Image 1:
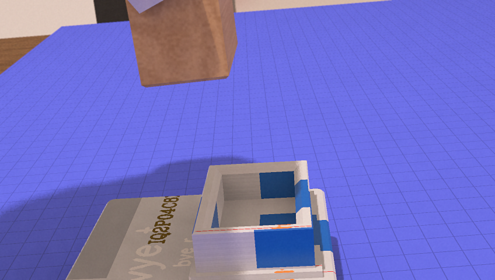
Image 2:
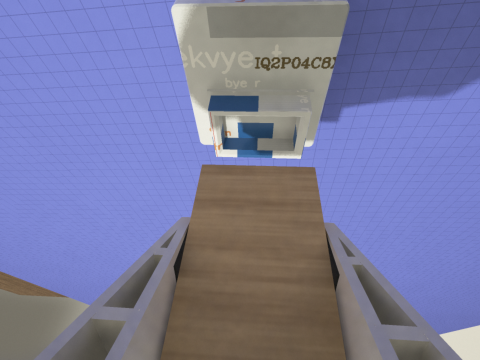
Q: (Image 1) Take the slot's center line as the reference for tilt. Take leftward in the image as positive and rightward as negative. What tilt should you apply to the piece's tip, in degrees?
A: 3°
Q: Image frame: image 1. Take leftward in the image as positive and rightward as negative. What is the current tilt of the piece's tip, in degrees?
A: -3°
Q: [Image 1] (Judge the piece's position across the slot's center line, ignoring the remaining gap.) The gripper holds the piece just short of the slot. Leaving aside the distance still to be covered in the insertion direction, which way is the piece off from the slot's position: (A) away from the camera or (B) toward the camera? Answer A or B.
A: A
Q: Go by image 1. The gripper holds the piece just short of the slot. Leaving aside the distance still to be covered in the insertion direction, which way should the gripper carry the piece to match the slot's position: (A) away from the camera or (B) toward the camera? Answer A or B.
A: B
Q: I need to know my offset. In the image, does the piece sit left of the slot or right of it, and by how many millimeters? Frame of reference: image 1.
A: Left of it, 15.2 mm
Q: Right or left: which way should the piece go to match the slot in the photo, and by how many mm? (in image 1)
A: Right, 15.2 mm
